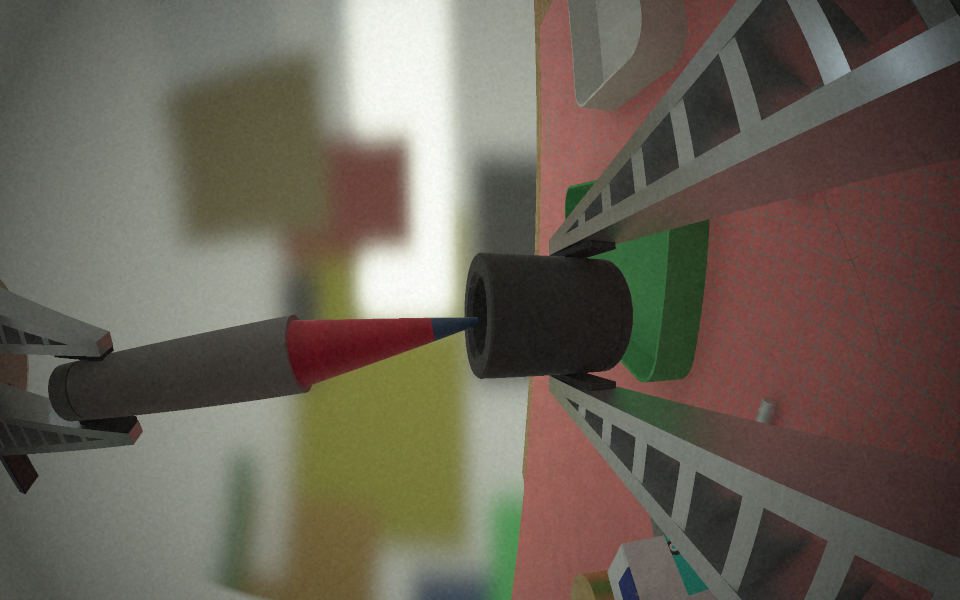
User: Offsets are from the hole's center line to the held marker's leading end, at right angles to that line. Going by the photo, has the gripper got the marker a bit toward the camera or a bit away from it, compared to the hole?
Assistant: A bit toward the camera, 3 mm.
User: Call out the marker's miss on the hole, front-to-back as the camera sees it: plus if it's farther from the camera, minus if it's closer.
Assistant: -3 mm
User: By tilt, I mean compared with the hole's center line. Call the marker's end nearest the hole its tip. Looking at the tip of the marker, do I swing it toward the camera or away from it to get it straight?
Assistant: Away
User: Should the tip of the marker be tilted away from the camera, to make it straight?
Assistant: Yes
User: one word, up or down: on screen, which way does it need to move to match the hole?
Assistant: up
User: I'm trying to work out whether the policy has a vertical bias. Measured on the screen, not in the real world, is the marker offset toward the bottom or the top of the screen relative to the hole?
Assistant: Bottom
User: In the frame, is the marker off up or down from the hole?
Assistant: down
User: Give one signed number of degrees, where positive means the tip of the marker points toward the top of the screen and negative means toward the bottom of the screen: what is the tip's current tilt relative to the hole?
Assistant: 10
